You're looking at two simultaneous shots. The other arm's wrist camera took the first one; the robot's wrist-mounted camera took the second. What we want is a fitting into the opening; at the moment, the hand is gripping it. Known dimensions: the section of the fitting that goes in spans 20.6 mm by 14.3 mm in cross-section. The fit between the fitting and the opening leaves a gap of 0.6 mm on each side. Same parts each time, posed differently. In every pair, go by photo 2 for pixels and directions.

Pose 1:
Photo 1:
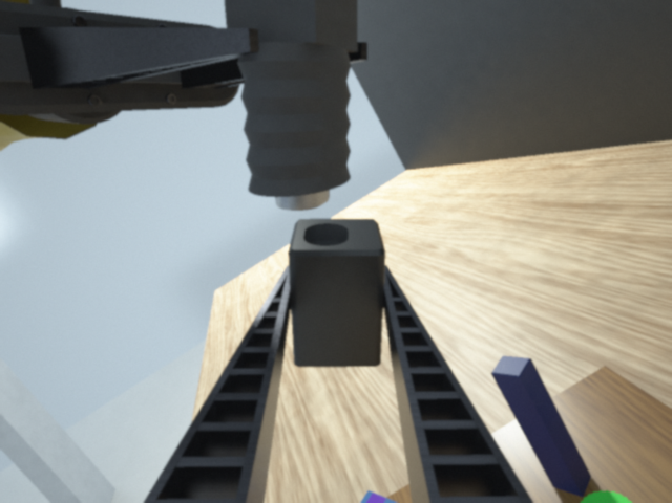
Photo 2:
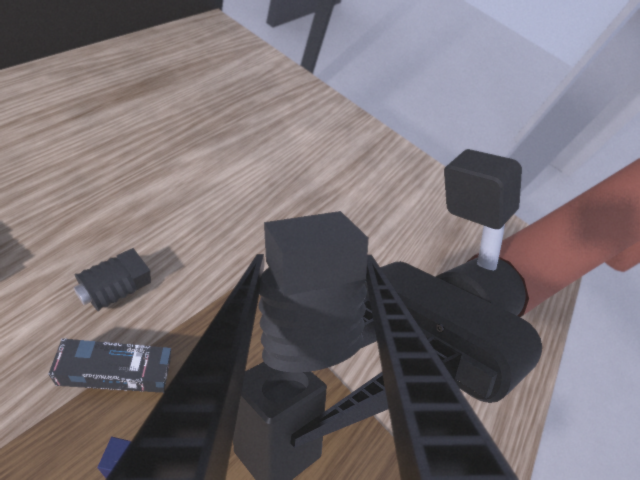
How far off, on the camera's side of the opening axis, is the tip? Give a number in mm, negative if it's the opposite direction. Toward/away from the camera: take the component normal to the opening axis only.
-1.2
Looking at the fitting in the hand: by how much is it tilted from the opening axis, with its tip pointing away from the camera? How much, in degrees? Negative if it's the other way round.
+2
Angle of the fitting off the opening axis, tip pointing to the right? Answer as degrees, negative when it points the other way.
+2

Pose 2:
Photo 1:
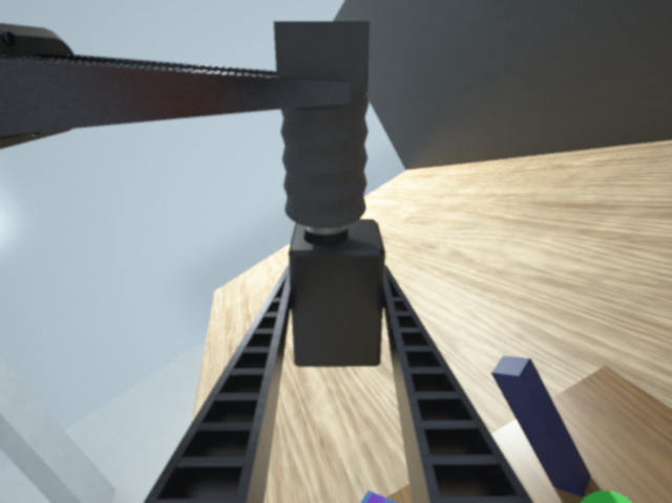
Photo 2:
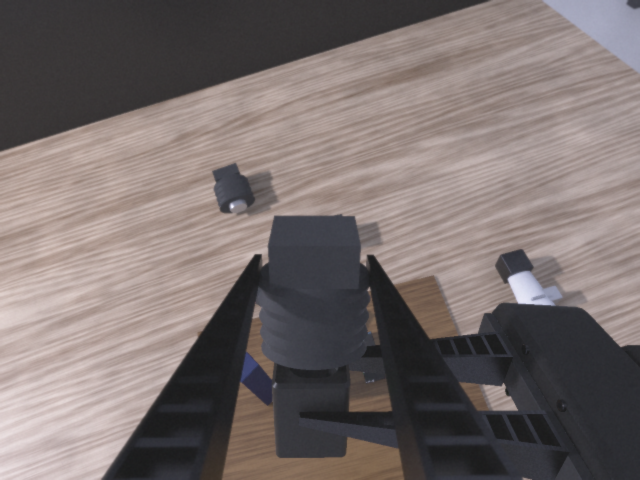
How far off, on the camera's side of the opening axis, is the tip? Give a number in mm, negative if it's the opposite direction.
0.0
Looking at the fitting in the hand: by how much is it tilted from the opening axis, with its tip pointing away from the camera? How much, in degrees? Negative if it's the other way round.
0
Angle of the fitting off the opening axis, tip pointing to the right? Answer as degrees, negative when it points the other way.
0

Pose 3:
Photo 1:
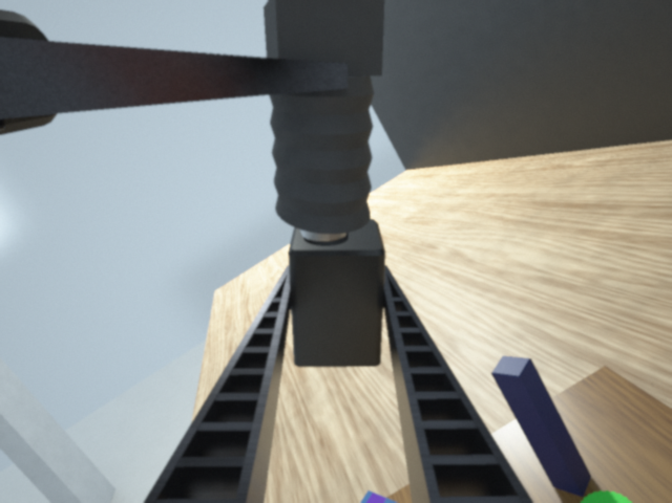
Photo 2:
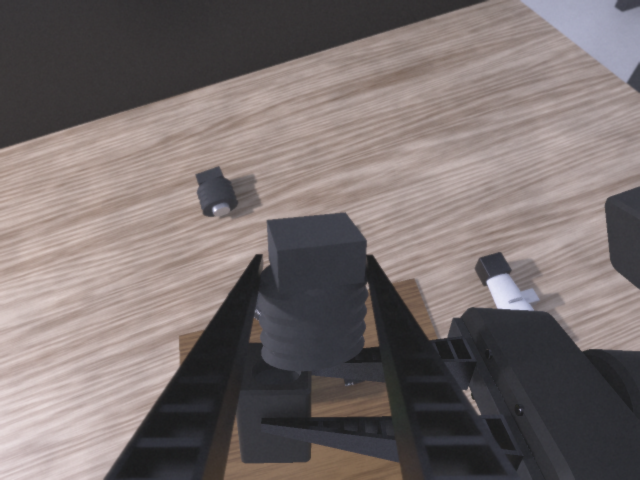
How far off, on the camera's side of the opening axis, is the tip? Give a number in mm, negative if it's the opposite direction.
+1.5
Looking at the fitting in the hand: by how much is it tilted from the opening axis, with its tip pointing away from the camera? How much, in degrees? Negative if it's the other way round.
0
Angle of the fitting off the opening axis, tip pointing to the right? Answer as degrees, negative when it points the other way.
0
